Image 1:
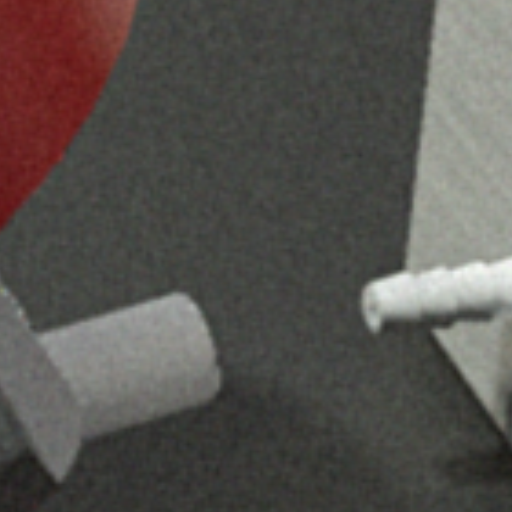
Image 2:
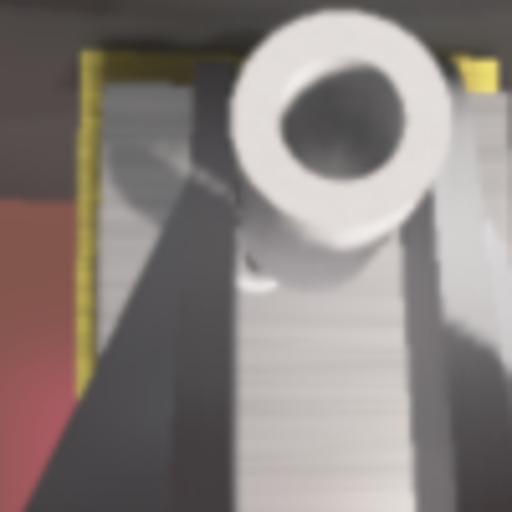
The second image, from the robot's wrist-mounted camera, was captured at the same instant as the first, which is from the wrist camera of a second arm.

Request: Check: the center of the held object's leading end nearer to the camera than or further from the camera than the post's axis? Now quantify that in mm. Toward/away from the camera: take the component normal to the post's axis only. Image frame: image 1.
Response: Further, 3.6 mm
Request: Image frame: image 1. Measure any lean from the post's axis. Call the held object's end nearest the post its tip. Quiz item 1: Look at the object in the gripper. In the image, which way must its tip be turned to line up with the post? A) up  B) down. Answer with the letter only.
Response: B
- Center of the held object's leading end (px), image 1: (196, 346)
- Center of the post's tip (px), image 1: (372, 308)
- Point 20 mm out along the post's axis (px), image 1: (201, 332)
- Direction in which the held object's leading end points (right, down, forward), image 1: [0.94, -0.29, 0.19]
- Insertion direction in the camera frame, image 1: [0.98, -0.14, 0.16]
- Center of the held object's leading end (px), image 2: (311, 222)
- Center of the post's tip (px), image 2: (260, 257)
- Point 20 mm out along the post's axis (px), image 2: (288, 258)
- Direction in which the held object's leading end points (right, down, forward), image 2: [0.00, 0.30, 0.95]
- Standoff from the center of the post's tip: 19.9 mm
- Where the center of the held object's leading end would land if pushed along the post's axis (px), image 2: (281, 226)
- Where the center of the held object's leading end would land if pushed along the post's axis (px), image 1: (363, 323)
